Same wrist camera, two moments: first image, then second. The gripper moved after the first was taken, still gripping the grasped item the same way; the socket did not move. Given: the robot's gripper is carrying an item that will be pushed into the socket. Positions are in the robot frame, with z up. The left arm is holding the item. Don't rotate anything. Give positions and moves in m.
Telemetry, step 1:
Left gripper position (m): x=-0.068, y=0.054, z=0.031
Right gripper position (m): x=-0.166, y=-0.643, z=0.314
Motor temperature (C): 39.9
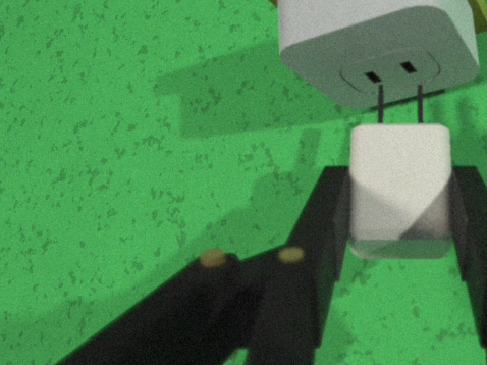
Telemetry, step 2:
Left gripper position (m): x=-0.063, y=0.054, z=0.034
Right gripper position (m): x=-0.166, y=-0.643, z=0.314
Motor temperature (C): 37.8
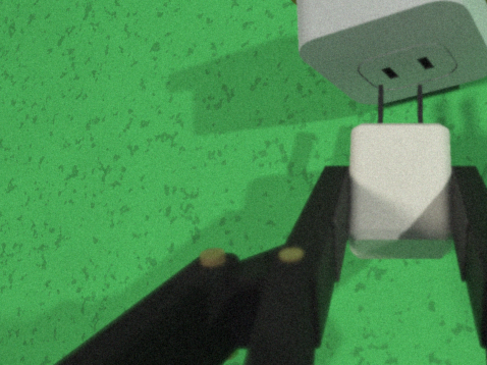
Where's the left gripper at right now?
x=-0.063, y=0.054, z=0.034
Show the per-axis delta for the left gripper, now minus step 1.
x=0.005, y=0.000, z=0.003
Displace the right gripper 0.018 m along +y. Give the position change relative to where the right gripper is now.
x=0.000, y=0.018, z=0.000
